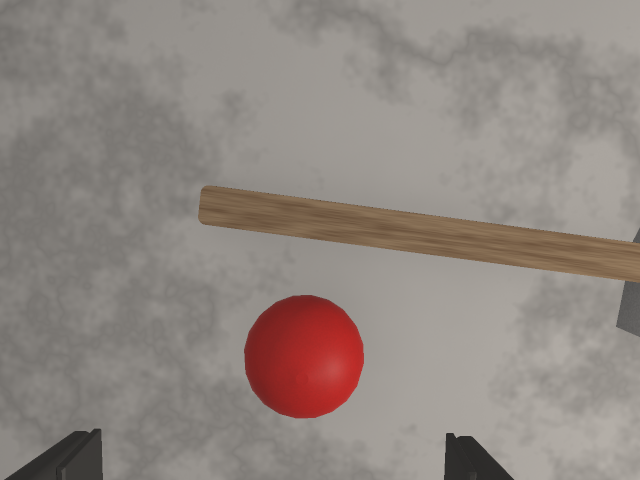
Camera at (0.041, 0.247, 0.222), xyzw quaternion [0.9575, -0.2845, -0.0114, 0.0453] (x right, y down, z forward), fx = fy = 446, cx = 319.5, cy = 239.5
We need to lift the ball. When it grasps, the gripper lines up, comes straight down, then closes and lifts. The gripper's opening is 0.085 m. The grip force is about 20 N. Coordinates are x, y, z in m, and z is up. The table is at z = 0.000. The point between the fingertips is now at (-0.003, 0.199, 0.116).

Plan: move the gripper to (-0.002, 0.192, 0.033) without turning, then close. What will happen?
It's held firmly, and lifts cleanly.

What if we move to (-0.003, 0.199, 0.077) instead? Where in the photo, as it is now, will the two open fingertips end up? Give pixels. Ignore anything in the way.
(158, 389) and (411, 393)

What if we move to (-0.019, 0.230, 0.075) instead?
(69, 340) and (322, 343)
